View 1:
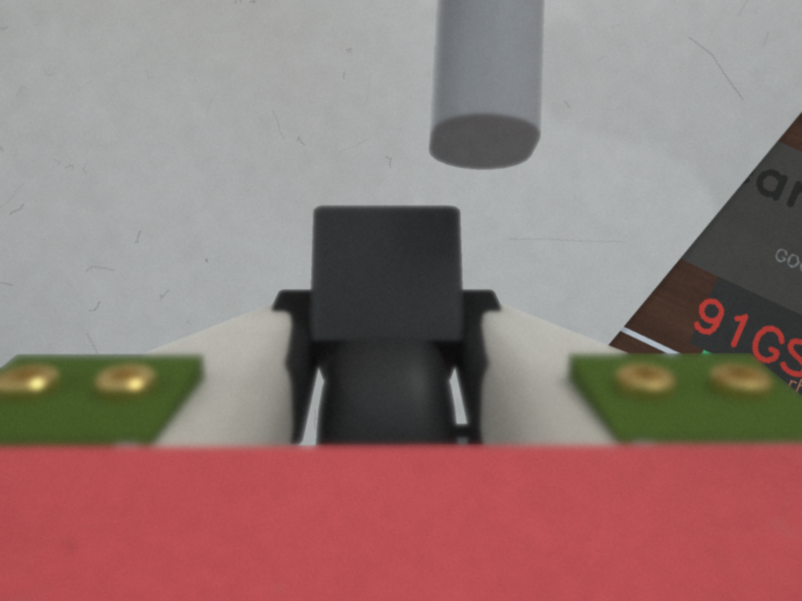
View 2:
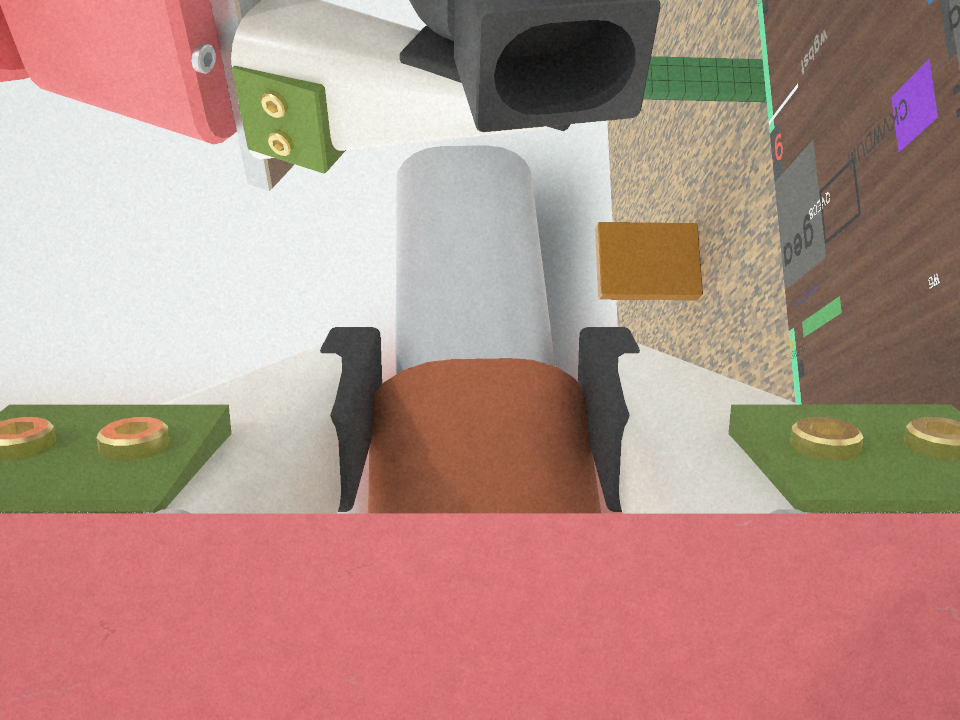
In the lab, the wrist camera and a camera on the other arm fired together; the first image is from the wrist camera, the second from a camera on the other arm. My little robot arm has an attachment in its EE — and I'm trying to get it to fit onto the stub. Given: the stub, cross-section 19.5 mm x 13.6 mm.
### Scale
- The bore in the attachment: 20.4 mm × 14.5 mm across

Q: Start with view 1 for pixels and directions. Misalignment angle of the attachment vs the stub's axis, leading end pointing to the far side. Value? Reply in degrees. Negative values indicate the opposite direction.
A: 8
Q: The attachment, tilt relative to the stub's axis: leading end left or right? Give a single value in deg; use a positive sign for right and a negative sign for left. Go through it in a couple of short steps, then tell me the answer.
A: Leading end at (386, 241)
20 mm back along its center line: (386, 376)
If it were straight, that would be at (378, 379)
The difference has a component of 9.4 px right
At about 7.2 px/mm, that's 9.4 / 7.2 = 1.3 mm
Its rear end leans asin(1.3 / 20) = 4° that way, so its leading end points left
Answer: -4
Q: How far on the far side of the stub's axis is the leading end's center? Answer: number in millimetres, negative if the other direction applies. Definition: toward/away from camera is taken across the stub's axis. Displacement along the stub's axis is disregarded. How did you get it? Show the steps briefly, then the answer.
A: View 1: leading end at (386, 241), stub at (482, 144)
View 2: leading end at (565, 69), stub at (464, 182)
Let g be the gap along the axis, d the offset away from view 1's camera, and s the offset to the right in view 1
s ≈ -12.4 mm
In view 1 it looks 14.1 mm out along the axis: 0.93 g + 0.36 d + 0.02 s = 14.1
In view 2 it looks 15.1 mm across the axis (right is positive): 0.99 d - 0.11 s = 15.1
Solving: g = 10.1 mm, d = 13.9 mm
Answer: 13.9
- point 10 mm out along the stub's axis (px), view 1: (479, 219)
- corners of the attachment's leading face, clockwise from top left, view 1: (312, 204), (461, 205), (446, 270), (326, 270)
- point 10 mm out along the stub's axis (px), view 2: (461, 136)
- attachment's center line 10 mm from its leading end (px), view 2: (548, 31)
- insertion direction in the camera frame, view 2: [0.05, 0.80, -0.59]
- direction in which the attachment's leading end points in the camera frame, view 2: [0.19, 0.75, -0.63]
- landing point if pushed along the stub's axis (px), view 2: (573, 115)
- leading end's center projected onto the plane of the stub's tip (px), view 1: (391, 174)
